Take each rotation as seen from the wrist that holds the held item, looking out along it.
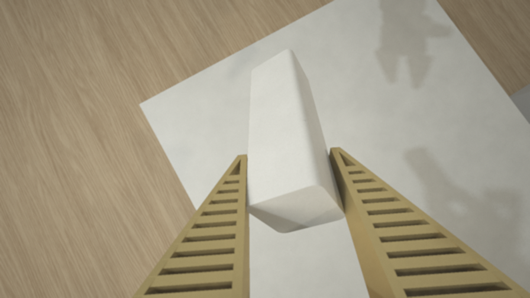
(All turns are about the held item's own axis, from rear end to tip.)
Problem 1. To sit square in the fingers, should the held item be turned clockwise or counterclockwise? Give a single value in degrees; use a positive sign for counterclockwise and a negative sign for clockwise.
-28
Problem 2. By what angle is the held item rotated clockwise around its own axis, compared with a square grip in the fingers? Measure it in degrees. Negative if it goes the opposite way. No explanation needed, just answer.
-28
